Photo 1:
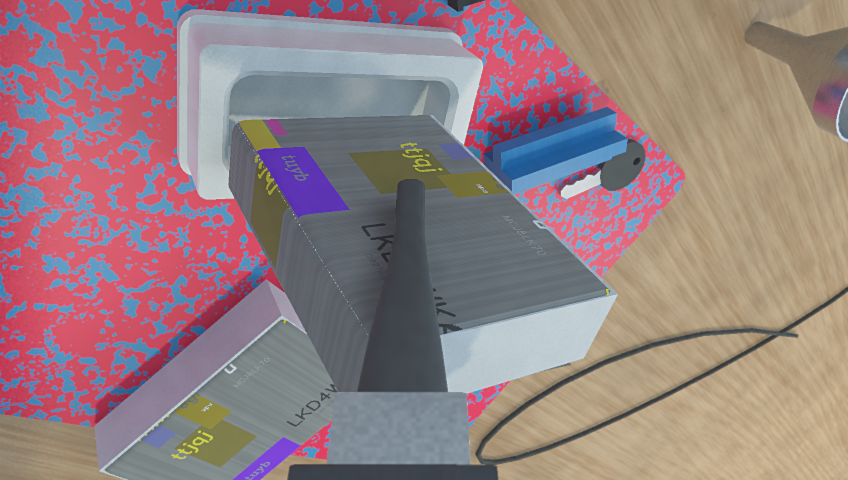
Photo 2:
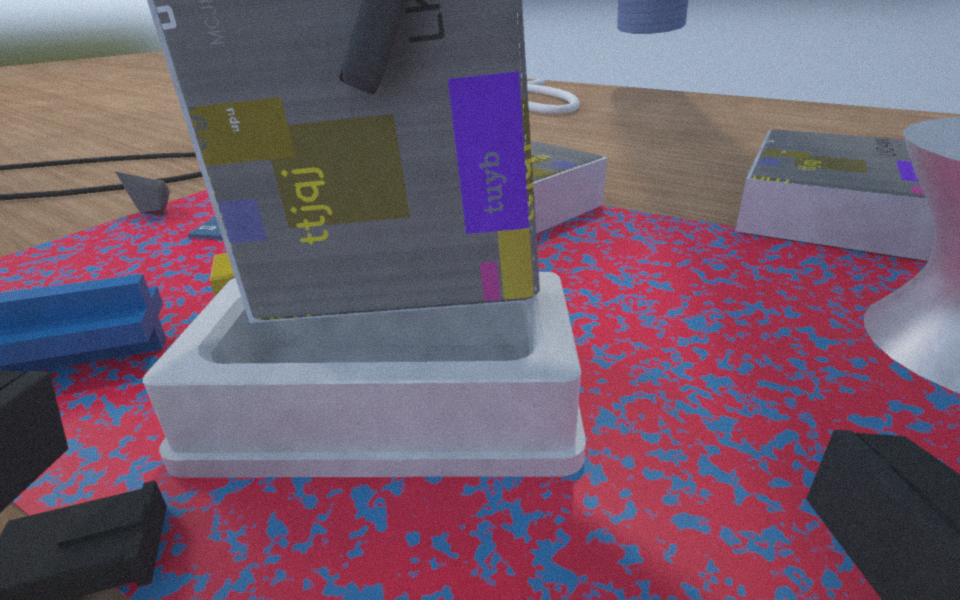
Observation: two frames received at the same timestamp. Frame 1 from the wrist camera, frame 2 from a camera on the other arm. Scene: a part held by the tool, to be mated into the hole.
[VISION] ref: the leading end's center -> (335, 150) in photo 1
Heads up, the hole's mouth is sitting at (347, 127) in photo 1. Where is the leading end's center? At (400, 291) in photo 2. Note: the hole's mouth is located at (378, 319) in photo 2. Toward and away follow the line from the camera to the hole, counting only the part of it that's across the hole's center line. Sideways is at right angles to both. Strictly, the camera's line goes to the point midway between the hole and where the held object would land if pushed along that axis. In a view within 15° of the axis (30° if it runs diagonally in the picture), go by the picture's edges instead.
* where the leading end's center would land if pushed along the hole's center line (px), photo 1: (330, 143)
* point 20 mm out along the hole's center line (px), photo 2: (366, 235)
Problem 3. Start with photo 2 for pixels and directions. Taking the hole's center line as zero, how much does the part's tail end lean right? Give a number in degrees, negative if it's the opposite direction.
-3
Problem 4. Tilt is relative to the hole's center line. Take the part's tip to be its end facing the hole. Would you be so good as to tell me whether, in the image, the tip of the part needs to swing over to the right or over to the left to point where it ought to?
It needs to swing 3° over to the left.
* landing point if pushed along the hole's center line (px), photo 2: (402, 306)
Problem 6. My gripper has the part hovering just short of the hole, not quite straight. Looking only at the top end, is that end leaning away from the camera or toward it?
Away from the camera.
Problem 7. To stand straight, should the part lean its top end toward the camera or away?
toward
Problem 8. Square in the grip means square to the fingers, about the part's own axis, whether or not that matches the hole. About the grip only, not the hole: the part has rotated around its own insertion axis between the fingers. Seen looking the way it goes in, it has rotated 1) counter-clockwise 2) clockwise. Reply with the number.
2
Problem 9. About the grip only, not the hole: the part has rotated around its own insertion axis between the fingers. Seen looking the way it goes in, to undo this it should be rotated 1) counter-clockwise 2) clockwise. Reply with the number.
1
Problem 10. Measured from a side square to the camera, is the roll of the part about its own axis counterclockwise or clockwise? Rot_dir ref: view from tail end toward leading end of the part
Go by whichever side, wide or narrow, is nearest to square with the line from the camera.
clockwise
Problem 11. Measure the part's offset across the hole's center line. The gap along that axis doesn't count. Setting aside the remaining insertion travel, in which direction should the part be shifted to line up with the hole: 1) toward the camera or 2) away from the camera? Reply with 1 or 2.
1
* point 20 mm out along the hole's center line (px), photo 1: (373, 158)
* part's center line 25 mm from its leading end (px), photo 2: (380, 182)
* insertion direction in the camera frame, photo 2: [0.03, 0.87, 0.49]
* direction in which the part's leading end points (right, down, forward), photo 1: [-0.48, -0.60, 0.64]
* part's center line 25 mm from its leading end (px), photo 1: (372, 197)
